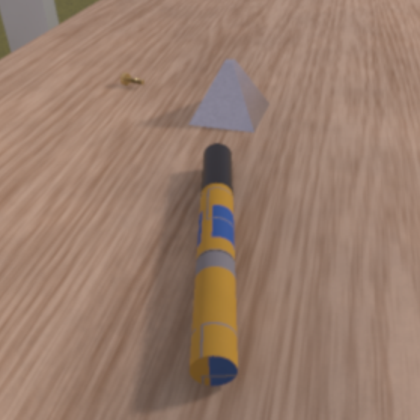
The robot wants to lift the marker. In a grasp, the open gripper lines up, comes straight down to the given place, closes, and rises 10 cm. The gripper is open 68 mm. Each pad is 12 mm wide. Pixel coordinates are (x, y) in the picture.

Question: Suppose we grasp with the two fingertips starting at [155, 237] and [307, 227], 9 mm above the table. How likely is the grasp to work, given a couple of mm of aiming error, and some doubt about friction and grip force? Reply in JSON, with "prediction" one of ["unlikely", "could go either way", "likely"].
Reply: {"prediction": "could go either way"}
